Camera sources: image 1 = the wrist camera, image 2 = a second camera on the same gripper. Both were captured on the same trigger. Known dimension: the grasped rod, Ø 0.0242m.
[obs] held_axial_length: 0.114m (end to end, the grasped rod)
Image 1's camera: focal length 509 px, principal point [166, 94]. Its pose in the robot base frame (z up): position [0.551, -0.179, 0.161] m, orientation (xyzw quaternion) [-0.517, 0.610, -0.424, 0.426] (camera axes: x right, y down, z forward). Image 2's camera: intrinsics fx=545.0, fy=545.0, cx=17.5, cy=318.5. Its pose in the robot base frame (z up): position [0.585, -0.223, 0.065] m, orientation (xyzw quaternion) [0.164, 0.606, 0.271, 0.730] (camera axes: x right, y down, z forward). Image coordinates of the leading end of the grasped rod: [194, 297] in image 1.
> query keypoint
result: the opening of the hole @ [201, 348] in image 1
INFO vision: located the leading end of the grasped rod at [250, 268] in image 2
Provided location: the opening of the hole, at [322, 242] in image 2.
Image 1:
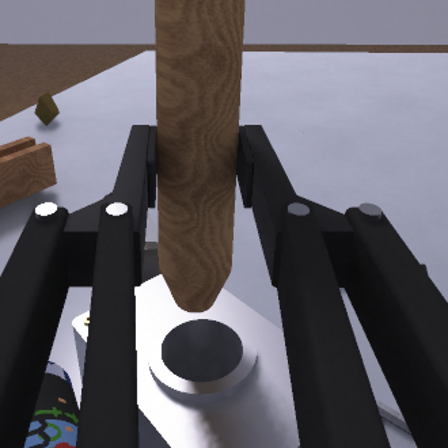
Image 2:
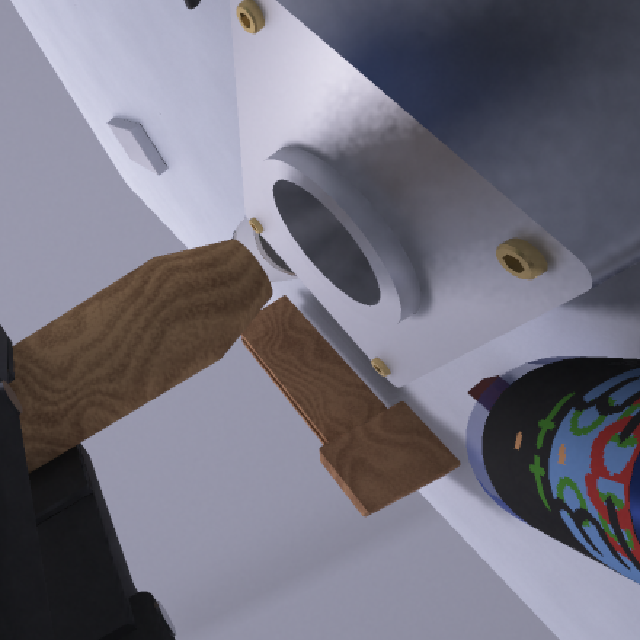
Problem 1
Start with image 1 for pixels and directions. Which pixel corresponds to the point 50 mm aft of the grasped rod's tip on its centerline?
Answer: [196, 169]
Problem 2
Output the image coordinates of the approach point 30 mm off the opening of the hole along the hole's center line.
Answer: [195, 268]
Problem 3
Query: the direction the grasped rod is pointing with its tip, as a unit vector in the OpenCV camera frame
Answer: [0.01, 0.93, 0.37]
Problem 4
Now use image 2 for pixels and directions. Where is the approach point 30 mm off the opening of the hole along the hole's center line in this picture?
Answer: [175, 339]
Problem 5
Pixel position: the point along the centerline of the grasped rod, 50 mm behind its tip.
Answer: [38, 398]
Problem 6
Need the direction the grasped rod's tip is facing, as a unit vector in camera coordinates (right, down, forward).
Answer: [0.84, -0.53, -0.11]
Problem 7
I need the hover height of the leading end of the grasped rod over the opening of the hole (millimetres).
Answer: 10.1 mm
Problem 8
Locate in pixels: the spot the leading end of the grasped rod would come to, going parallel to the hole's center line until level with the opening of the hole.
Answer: [295, 238]
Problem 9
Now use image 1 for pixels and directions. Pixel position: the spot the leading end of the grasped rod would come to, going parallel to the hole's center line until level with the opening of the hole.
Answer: [196, 322]
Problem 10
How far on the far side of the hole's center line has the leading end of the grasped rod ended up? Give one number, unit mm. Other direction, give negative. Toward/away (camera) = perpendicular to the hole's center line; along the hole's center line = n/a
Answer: 11.9
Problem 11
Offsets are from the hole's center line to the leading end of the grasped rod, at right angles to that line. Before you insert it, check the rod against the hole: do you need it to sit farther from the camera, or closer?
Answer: Closer
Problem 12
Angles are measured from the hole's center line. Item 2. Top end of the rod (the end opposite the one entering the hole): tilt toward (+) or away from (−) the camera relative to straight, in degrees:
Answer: 5°
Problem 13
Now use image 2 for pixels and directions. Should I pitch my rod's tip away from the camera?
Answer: No.
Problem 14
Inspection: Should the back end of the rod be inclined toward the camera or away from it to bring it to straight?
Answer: The back end should be inclined 6° away from the camera.
